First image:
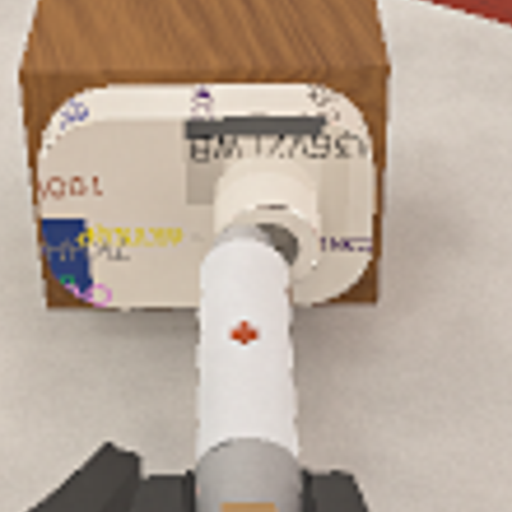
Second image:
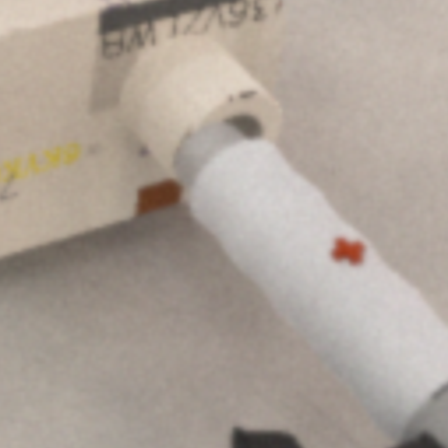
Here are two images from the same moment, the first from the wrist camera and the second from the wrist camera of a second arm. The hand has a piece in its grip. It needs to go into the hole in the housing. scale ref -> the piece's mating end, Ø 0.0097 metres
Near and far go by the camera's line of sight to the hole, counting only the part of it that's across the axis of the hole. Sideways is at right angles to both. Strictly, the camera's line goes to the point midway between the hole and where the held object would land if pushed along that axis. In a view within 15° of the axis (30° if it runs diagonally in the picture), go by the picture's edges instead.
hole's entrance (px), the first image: [267, 249]
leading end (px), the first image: [243, 248]
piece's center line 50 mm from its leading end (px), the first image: [247, 481]
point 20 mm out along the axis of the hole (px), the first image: [271, 331]
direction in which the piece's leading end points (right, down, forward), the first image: [-0.03, -0.54, 0.84]
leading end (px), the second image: [206, 151]
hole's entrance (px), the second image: [229, 145]
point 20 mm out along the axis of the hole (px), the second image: [320, 240]
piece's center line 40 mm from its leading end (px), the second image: [399, 360]
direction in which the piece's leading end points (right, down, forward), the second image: [-0.44, -0.55, 0.71]
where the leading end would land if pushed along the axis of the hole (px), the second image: [205, 150]
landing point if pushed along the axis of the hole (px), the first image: [243, 248]
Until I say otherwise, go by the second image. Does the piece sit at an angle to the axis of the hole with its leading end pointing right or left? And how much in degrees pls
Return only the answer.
0°
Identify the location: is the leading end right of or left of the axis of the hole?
left
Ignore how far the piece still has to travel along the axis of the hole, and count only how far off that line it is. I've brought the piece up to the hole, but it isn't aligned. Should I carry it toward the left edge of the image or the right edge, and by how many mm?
The right edge, 2.8 mm
